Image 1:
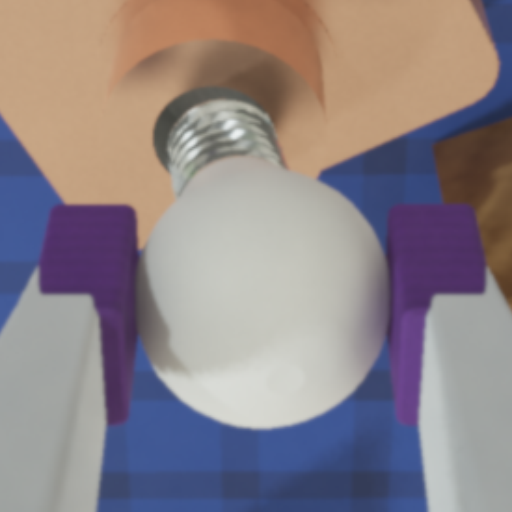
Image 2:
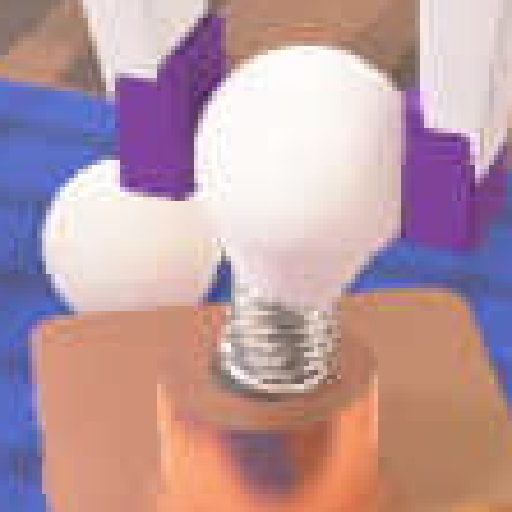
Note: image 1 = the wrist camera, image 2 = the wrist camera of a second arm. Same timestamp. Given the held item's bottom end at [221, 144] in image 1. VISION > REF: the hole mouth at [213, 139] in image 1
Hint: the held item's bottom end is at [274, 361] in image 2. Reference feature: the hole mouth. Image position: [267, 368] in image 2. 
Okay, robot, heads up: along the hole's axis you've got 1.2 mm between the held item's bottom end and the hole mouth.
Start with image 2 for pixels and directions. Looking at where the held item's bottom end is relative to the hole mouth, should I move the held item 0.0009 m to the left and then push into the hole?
No. Tilt the held item's rear end 8.9 degrees to the left and 3.5 degrees away from the viewer, pivoting on its leading end. Then make that move, and guide it straight in.
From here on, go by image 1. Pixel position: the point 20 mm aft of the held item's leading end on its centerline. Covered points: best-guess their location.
[246, 238]
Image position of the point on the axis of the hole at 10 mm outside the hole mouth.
[211, 184]
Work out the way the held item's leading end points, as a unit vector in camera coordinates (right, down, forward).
[-0.17, -0.49, 0.86]
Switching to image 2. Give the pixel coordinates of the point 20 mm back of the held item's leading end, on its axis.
[296, 232]
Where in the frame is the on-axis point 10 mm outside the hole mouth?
[265, 301]
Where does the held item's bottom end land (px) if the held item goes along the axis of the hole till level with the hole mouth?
[274, 369]
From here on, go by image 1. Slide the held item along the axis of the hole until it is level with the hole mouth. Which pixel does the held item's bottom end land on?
[221, 139]
